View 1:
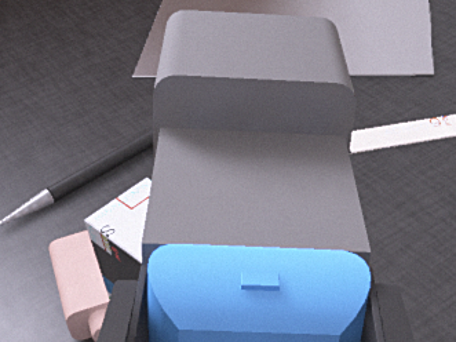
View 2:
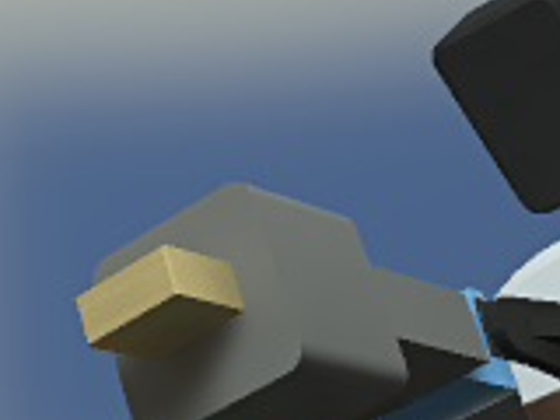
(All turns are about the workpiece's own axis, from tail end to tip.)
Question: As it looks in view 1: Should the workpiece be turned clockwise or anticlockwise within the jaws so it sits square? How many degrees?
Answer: 3° anticlockwise
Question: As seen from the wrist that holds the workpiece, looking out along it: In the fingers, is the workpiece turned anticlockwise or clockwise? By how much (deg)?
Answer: 3° clockwise
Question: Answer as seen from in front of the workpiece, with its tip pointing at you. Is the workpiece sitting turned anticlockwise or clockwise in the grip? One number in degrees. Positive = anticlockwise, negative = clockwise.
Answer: +3
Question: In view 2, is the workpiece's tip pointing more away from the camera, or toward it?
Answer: Toward
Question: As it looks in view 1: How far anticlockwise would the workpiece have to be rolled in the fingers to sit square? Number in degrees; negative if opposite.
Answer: +3
